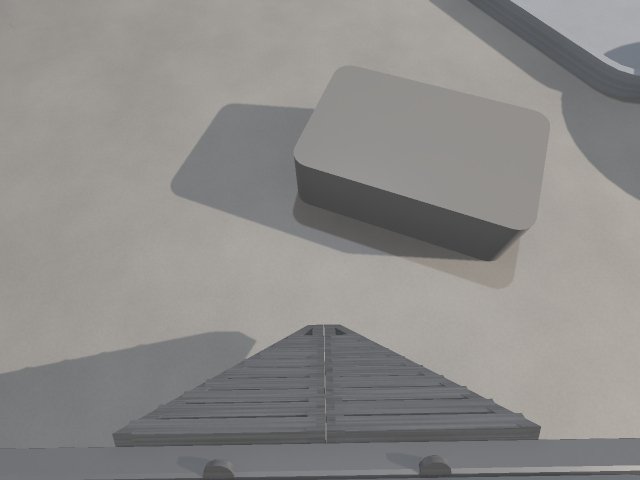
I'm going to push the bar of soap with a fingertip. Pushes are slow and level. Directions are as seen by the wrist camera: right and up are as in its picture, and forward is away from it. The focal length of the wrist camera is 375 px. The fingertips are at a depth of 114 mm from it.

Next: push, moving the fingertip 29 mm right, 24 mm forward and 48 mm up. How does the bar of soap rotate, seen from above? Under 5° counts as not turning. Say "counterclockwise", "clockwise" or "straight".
straight

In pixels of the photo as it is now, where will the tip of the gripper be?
(402, 184)
